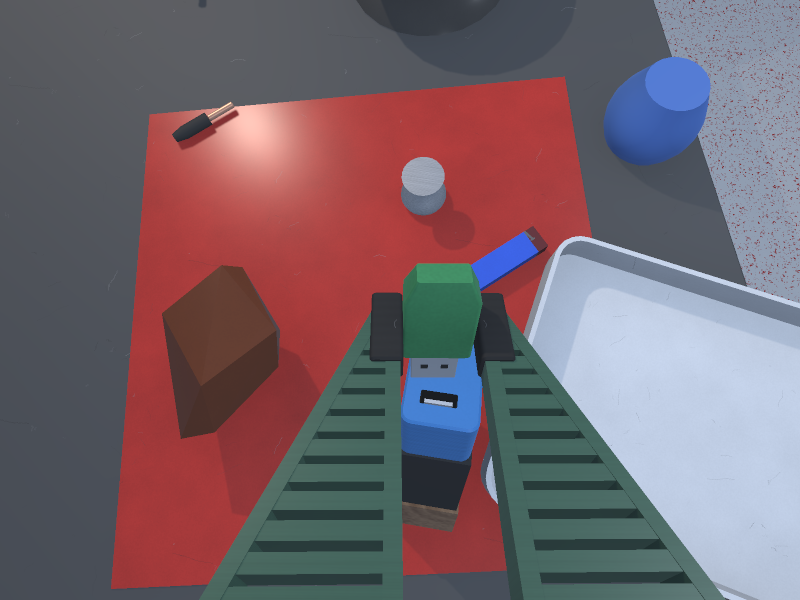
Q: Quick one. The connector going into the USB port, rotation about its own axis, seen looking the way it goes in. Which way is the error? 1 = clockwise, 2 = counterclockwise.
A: 2
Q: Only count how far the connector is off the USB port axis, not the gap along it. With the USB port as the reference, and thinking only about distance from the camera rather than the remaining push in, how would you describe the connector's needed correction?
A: Further from the camera
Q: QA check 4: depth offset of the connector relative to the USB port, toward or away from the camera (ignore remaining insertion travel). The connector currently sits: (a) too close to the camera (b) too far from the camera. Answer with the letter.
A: a
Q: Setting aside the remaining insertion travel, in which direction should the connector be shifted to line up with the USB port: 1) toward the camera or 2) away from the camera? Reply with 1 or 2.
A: 2
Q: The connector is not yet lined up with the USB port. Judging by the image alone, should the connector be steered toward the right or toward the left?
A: Toward the right
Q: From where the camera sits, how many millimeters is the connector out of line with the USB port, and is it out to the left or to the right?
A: 3 mm, to the left
